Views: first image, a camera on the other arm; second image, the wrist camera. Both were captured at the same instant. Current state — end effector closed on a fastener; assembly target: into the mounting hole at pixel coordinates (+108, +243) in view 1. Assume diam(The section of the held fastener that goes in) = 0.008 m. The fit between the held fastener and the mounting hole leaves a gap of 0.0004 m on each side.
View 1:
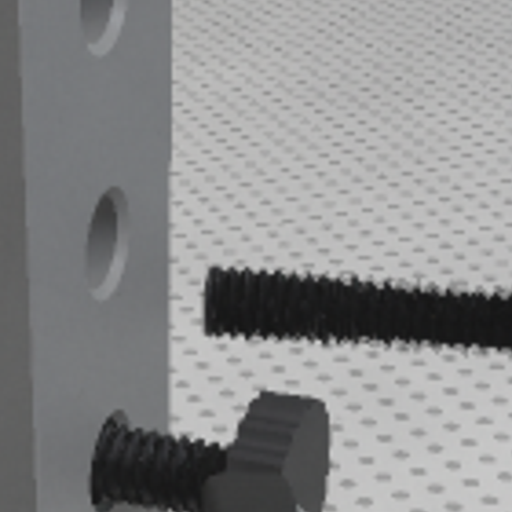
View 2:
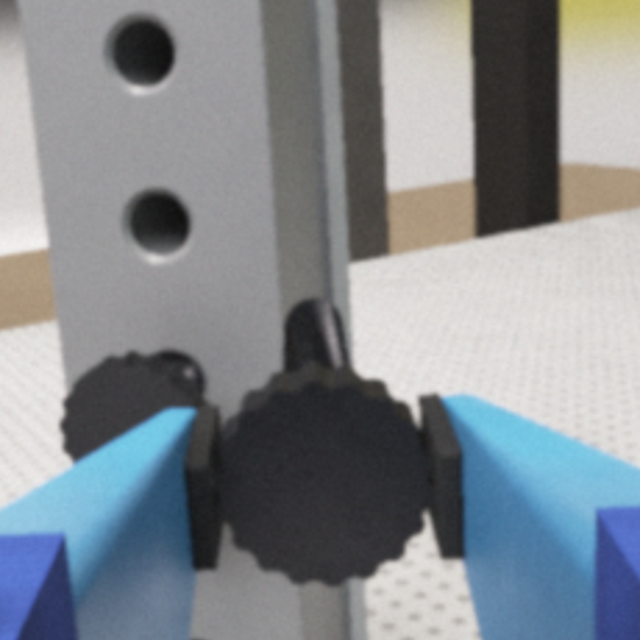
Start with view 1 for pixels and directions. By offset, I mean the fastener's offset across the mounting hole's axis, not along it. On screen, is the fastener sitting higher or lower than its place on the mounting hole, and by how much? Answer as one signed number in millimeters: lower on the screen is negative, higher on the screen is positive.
-4.1 mm
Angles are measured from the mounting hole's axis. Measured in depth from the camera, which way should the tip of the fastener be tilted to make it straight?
Away from the camera
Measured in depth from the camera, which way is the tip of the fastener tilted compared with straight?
Toward the camera
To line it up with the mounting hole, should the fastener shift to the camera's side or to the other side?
the camera's side
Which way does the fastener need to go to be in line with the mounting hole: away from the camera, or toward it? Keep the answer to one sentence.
It needs to go toward the camera.
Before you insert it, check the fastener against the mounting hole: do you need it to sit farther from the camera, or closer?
Closer
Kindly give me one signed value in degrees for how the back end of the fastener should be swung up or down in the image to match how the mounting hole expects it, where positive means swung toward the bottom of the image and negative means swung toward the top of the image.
+4°
